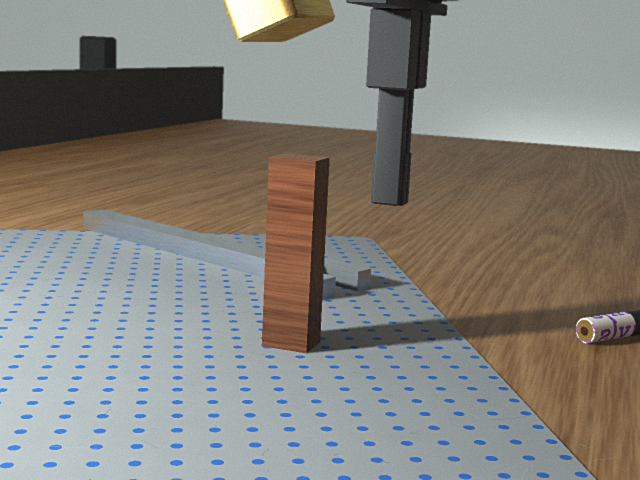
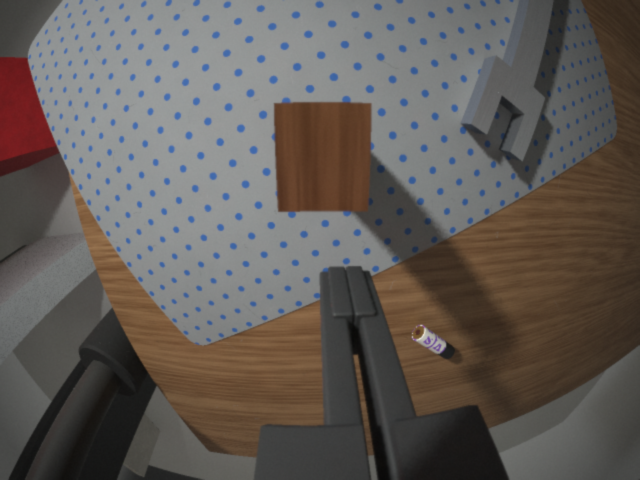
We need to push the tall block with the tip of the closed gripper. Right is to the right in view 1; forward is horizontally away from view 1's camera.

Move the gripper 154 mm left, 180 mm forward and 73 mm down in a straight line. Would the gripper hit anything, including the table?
No.
